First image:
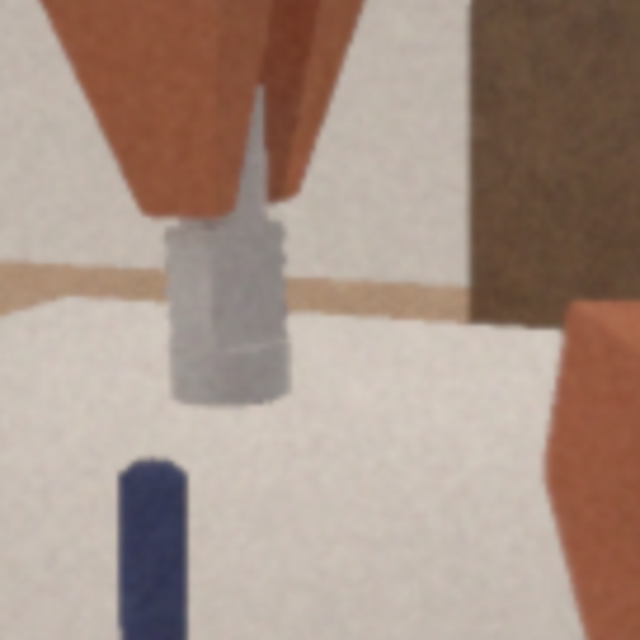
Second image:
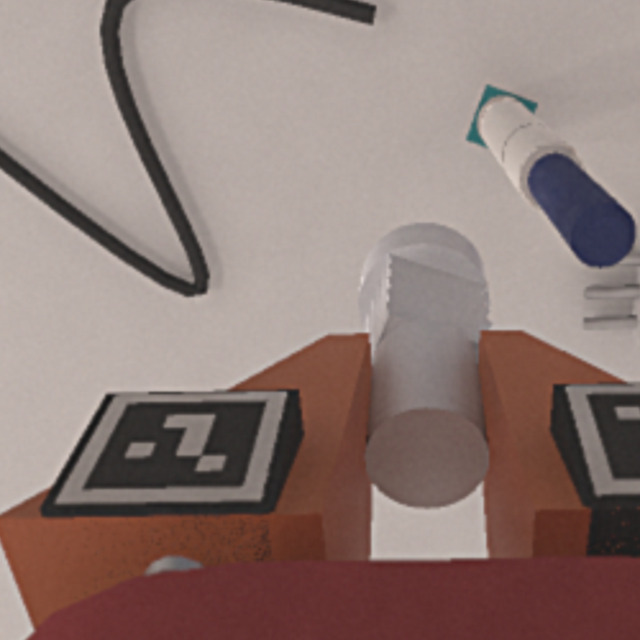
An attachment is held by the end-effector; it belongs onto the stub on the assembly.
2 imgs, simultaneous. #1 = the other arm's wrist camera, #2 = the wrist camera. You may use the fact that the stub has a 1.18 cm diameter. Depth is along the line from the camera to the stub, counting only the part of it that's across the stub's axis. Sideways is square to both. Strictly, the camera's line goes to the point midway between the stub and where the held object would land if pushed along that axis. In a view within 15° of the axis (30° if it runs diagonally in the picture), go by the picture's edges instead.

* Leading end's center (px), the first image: x=231, y=393
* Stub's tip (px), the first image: x=153, y=465
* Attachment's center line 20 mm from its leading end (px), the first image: x=226, y=283
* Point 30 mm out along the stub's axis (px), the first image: x=152, y=287
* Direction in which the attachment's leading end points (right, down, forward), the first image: [0.07, 0.96, 0.28]
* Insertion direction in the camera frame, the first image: [0.02, 0.93, 0.37]
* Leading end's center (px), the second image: x=423, y=281
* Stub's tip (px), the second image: x=606, y=239
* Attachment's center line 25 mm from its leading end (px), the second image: x=424, y=349
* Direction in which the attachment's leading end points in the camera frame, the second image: [0.01, -0.55, 0.83]
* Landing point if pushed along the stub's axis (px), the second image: x=422, y=277
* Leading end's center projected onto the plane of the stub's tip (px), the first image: x=231, y=407

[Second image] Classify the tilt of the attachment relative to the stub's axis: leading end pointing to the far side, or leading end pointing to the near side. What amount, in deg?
Near side, 4 degrees

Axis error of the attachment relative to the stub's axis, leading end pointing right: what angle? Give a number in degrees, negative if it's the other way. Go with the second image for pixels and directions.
5

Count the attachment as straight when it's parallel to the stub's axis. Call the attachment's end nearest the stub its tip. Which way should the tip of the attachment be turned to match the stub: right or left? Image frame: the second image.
Left

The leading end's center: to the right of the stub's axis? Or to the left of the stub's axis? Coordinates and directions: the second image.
Left

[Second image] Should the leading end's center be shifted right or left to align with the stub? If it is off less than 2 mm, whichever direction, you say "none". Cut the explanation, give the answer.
Right
